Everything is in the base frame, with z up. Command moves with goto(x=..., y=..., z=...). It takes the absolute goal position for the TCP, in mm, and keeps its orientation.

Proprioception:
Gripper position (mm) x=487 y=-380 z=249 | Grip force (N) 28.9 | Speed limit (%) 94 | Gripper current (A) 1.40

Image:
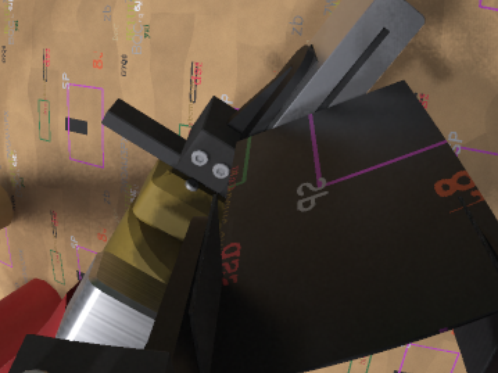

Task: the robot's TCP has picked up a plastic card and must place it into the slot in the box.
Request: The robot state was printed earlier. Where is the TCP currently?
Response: x=487 y=-380 z=249
